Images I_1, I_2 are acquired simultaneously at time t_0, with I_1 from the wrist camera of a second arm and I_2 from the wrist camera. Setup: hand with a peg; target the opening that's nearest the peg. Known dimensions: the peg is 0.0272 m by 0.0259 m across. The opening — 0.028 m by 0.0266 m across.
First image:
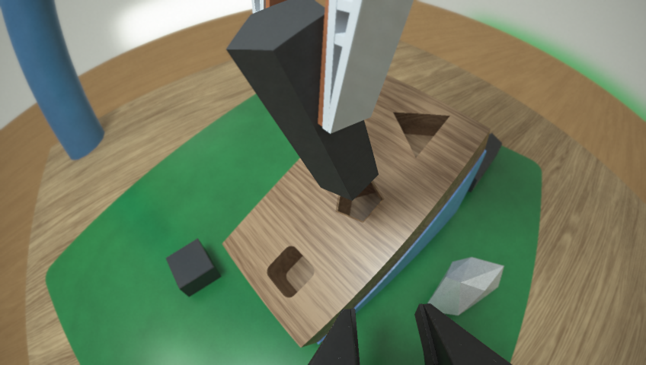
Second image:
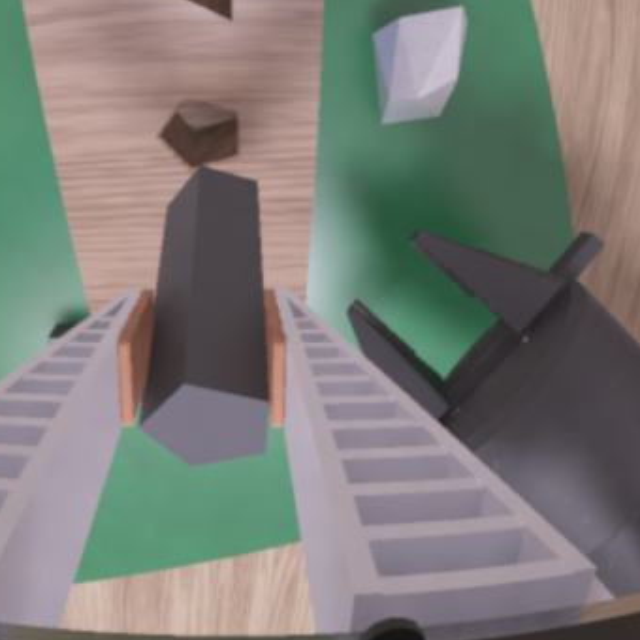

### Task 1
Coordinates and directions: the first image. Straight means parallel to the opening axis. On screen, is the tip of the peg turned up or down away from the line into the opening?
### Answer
down
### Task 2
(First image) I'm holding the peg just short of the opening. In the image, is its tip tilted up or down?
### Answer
Down
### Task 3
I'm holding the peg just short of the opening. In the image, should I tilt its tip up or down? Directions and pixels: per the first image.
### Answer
Up
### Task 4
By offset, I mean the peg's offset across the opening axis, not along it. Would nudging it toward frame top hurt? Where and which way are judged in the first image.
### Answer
No
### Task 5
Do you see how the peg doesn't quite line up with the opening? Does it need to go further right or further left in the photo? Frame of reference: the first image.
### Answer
It needs to go further left.
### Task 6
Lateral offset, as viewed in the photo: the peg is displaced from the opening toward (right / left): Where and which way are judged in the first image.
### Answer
Right
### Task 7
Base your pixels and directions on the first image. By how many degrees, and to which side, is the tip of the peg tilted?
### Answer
3° to the left
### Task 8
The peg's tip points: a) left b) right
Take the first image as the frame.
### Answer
a
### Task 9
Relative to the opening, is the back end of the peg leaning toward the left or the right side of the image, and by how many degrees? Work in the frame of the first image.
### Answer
Toward the right side, 3 degrees
